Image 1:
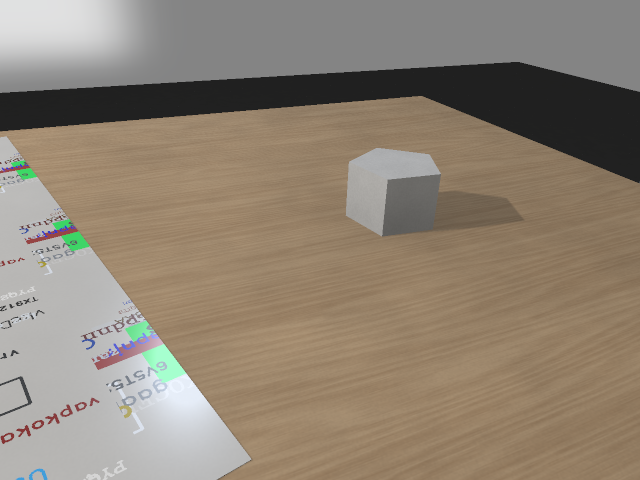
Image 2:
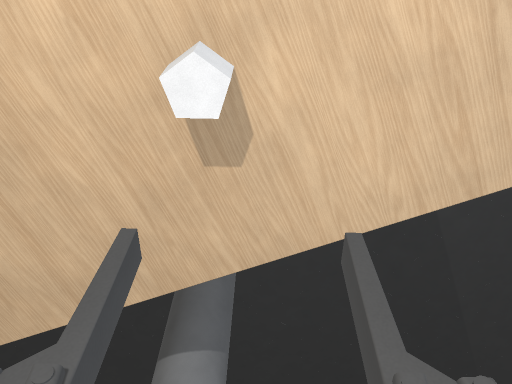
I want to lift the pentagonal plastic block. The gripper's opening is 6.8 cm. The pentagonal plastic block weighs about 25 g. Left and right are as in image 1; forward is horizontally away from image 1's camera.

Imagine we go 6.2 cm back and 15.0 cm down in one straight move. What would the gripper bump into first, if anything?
The pentagonal plastic block
